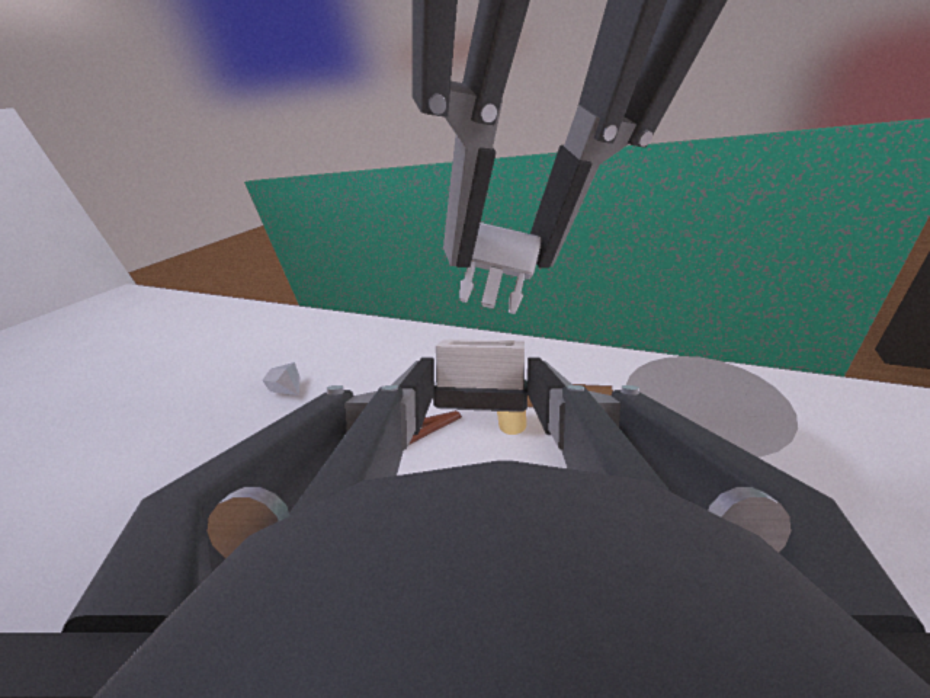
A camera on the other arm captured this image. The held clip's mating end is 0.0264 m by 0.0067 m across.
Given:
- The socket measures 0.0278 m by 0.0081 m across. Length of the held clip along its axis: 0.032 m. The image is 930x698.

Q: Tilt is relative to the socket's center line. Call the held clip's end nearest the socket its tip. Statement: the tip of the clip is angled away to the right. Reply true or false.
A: false

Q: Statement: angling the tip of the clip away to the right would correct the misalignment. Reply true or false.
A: true

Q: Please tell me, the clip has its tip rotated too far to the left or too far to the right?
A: Too far to the left.

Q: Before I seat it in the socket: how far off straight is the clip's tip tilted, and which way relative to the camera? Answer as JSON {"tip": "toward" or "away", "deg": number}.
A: {"tip": "toward", "deg": 13.9}

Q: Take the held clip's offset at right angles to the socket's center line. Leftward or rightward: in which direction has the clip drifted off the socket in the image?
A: Rightward

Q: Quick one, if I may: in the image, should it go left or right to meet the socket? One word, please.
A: left

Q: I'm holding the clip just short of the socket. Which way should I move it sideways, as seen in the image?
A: Left.
